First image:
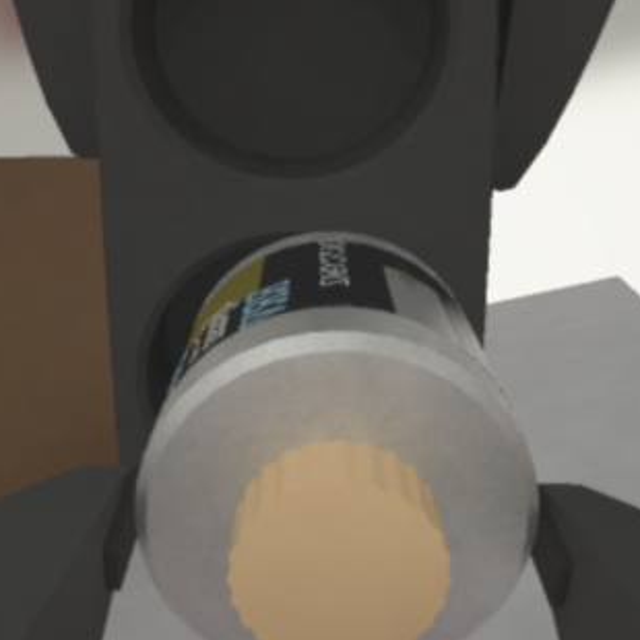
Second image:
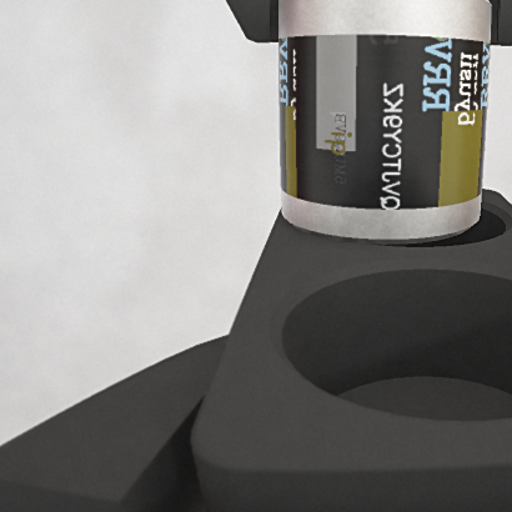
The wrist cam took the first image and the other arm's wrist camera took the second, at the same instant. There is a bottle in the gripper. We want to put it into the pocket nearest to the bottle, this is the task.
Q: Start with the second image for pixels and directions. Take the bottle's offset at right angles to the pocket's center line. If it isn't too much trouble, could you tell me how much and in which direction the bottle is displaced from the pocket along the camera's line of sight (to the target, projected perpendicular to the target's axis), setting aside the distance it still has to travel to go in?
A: 4 mm toward the camera
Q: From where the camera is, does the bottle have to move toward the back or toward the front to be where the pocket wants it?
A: back
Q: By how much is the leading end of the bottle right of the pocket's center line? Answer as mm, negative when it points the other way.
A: -8
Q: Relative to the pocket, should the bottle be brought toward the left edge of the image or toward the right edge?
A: It should be brought toward the right edge.
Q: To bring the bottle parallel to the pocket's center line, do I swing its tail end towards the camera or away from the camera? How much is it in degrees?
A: 0 deg
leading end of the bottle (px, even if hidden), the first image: (331, 370)
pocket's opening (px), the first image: (291, 386)
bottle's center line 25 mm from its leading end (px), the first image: (333, 420)
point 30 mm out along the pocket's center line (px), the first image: (287, 450)
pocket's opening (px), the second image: (406, 212)
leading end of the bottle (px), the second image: (380, 215)
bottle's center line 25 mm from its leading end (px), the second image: (382, 130)
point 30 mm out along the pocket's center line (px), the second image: (409, 113)
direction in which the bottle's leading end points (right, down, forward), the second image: [-0.02, 0.92, 0.40]
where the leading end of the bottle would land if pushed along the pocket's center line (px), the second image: (380, 216)
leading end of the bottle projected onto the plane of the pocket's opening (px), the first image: (331, 369)
